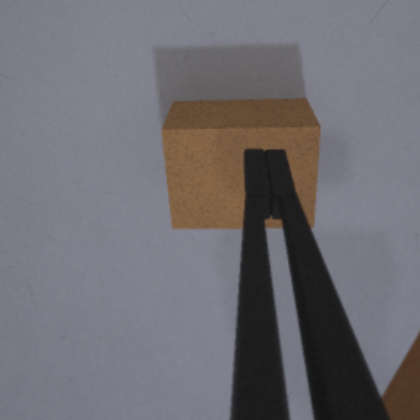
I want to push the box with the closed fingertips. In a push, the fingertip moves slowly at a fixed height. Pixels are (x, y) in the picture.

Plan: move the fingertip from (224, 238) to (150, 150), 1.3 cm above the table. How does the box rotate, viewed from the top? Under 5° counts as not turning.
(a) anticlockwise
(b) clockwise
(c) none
b
